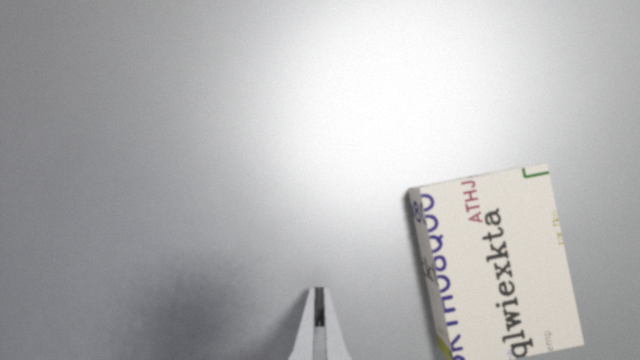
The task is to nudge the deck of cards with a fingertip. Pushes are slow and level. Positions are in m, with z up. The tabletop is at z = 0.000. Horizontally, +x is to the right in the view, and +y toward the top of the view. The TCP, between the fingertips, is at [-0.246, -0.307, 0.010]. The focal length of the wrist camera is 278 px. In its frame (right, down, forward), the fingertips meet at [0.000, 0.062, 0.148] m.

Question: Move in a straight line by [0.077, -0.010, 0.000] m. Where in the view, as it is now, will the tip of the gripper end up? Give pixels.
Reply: [462, 313]

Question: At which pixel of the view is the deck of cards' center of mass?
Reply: [490, 261]

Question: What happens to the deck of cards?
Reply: It slides, and turns counterclockwise by about 15° (seen from above).

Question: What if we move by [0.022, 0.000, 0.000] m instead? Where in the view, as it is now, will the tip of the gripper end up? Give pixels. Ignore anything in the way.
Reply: [359, 295]

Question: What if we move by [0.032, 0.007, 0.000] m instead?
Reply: [380, 283]
